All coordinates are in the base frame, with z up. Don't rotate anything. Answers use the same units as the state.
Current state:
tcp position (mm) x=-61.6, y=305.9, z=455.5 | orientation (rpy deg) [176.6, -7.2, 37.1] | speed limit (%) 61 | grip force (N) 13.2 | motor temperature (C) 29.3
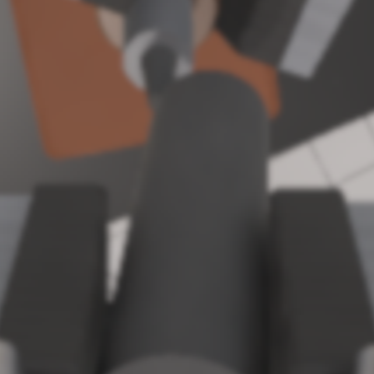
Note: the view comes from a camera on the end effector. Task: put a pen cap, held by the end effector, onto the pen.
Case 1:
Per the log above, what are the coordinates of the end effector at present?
x=-61.6, y=305.9, z=455.5
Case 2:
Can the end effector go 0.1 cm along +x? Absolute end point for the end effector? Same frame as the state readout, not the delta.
x=-60.6, y=305.9, z=455.5
